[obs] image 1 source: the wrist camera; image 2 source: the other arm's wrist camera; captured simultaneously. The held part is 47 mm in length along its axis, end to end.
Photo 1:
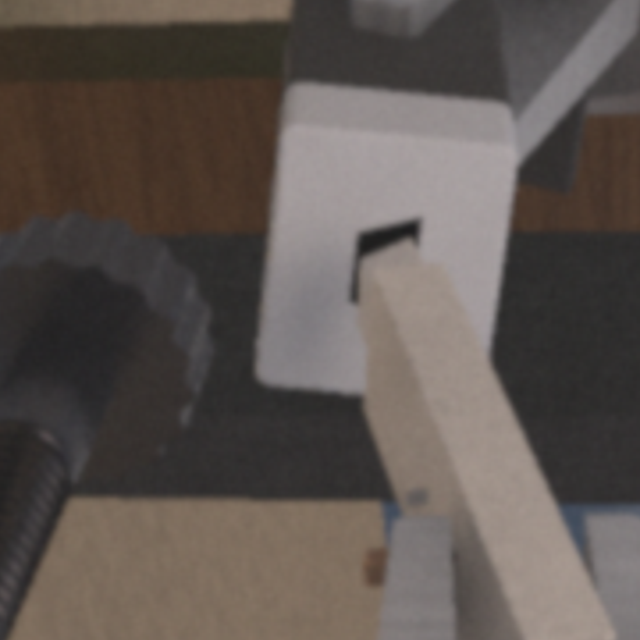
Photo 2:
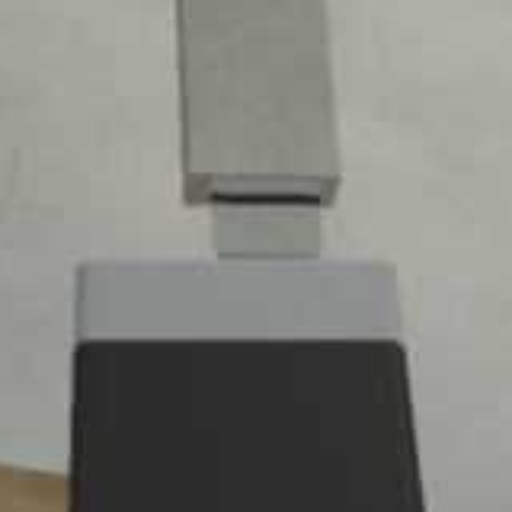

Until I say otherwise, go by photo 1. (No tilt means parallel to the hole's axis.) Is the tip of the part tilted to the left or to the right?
The tip is tilted to the left.
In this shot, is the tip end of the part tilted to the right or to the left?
It's tilted to the left.
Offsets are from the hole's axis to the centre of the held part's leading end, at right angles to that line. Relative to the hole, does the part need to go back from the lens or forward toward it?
Back from the lens, 3.0 mm.
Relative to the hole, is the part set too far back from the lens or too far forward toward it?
Too far forward toward the lens, 3.0 mm.
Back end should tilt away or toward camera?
toward
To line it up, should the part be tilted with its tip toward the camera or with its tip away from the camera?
Tilt it 3° with its tip away from the camera.
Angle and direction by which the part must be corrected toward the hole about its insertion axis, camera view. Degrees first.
4° clockwise
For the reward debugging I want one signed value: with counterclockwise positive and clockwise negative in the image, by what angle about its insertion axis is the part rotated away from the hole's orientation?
4°
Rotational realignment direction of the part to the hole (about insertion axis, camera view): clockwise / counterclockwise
clockwise
